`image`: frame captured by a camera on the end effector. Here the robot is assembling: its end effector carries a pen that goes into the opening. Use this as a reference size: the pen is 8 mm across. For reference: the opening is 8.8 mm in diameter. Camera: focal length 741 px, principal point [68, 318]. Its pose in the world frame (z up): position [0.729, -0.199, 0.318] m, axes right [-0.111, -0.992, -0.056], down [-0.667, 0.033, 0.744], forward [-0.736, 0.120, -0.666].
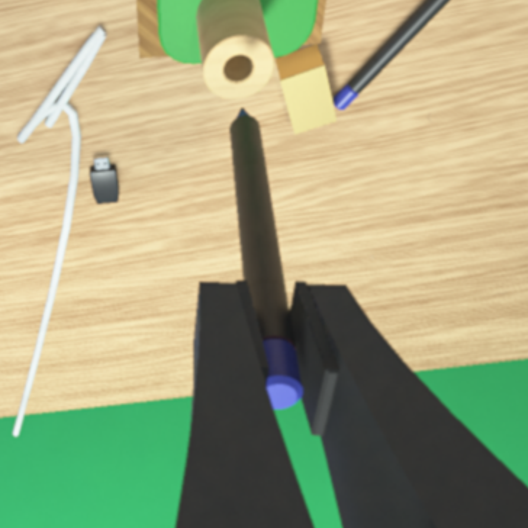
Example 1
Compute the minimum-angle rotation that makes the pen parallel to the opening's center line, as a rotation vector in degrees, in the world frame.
[3, -7, 0]
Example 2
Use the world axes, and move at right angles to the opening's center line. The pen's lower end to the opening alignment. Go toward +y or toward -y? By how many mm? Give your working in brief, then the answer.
Move to the right ≈ 1.0 mm, along [0.21, -0.98, 0.00]
Move further from the camera ≈ 0.2 mm, along [-0.98, -0.21, 0.00]
y: 1.0 × -0.98 + 0.2 × -0.21 = -1.0 mm
So: -y, 1.0 mm
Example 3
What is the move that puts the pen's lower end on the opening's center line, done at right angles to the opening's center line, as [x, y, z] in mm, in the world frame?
[0.0, -1.0, 0.0]
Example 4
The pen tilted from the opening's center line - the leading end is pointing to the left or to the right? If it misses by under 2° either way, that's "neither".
neither
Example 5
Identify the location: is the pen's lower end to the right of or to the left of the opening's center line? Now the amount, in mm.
Left, 1.0 mm
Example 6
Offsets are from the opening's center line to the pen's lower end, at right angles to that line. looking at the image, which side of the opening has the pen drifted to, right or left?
left
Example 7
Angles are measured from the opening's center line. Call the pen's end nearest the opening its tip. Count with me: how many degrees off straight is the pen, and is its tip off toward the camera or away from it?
8 degrees, away from the camera.
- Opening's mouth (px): [238, 69]
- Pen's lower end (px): [242, 108]
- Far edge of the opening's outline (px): [240, 81]
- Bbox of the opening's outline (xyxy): [223, 55, 253, 82]
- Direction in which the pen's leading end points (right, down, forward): [0.12, -0.65, 0.75]
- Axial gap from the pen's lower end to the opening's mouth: 20.9 mm
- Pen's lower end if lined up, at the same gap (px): [245, 108]
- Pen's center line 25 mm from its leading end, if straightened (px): [252, 163]
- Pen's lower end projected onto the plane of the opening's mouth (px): [235, 69]
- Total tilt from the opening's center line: 8°
